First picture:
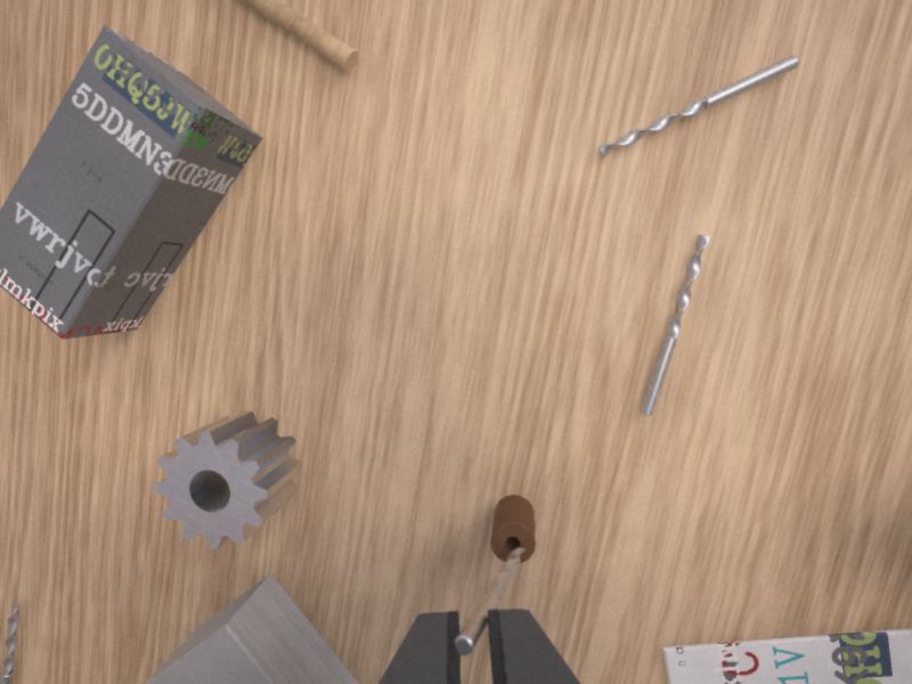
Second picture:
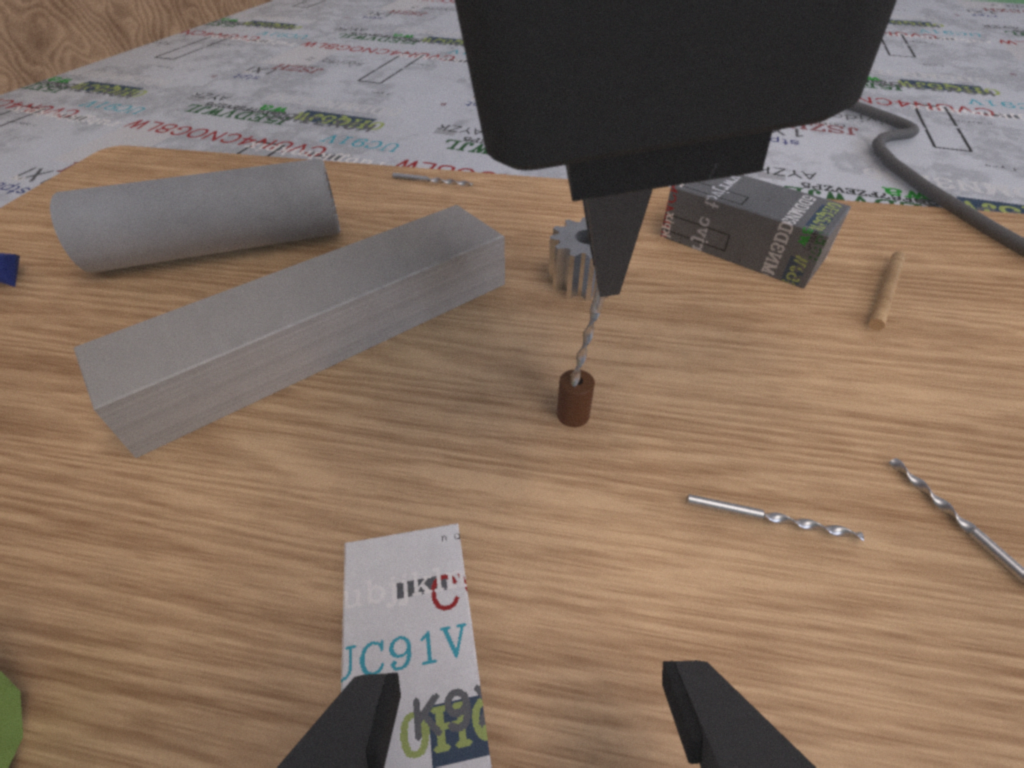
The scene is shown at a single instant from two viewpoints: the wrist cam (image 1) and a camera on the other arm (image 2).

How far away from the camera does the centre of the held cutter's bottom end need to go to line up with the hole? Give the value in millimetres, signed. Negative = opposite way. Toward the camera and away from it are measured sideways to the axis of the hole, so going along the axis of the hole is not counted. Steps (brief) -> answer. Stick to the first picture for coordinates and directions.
The first picture: leading end at (519, 550), hole at (512, 543)
The second picture: leading end at (573, 383), hole at (577, 380)
Let g be the gap along the axis, d the offset away from the first picture's camera, and s the offset to the right in the first picture
s ≈ 1.8 mm
In the first picture it looks 1.5 mm out along the axis: 0.48 g + 0.88 d - 0.01 s = 1.5
In the second picture it looks -1.1 mm out along the axis: 0.7 g - 0.1 d - 0.71 s = -1.1
Solving: g = 0.5 mm, d = 1.5 mm
Answer: -1.5
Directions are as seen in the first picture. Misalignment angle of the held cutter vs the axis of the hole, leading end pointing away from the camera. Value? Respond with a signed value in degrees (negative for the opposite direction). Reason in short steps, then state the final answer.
Leading end at (519, 550)
30 mm back along its center line: (491, 599)
If it were straight, that would be at (517, 630)
The difference has a component of 24.5 px towards the camera
At about 4.61 px/mm, that's 24.5 / 4.61 = 5.3 mm
Its rear end leans asin(5.3 / 30) = 10° that way, so its leading end points away from the camera
Answer: 10
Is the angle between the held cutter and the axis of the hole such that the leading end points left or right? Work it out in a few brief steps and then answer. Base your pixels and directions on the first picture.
Leading end at (519, 550)
30 mm back along its center line: (491, 599)
If it were straight, that would be at (517, 630)
The difference has a component of 27.4 px left
At about 5.04 px/mm, that's 27.4 / 5.04 = 5.4 mm
Its rear end leans asin(5.4 / 30) = 10° that way, so its leading end points right
Answer: right
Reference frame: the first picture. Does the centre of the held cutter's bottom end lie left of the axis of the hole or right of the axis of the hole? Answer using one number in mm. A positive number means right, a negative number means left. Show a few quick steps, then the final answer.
Leading end at (519, 550), hole at (512, 543)
Gap along the axis ≈ 0.4 mm
Pushed straight in, it lands at (519, 549)
Its miss has a component of 7.0 px right
Scale that way ≈ 3.91 px/mm
Offset = 7.0 / 3.91 = 1.8 mm
Answer: 1.8
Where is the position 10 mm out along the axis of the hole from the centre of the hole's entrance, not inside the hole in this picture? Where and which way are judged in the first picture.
(511, 565)
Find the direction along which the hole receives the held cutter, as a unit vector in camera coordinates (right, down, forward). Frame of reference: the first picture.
[0.14, -0.12, 0.98]
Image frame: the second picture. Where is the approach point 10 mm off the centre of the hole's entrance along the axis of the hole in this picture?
(579, 358)
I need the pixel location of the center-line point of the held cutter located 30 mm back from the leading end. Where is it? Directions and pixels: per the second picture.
(597, 301)
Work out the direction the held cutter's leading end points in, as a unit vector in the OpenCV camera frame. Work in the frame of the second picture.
[-0.18, 0.80, 0.58]
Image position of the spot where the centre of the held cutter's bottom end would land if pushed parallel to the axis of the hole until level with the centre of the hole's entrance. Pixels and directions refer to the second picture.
(572, 384)
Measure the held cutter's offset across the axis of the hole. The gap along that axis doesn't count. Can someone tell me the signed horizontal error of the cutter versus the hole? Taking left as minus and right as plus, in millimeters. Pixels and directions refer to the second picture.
-1.2 mm
